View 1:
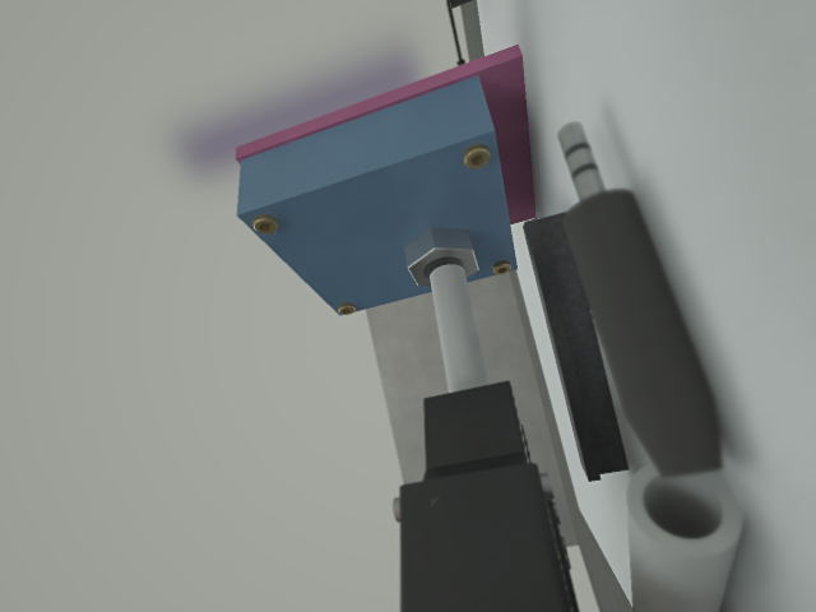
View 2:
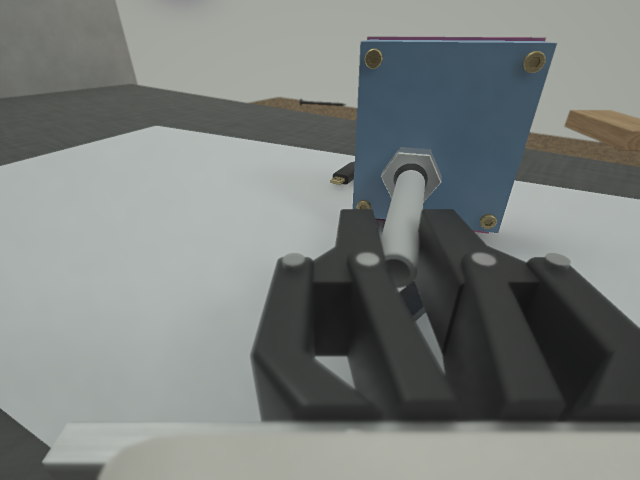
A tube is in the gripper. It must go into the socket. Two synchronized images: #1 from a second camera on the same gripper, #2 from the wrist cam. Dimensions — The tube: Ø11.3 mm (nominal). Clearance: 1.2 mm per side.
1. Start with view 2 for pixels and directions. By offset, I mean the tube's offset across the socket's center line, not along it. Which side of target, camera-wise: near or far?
Far.
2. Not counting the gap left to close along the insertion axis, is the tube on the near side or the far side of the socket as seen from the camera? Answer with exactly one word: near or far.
far
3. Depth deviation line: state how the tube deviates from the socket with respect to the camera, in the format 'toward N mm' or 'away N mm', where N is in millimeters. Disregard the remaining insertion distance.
away 0.7 mm
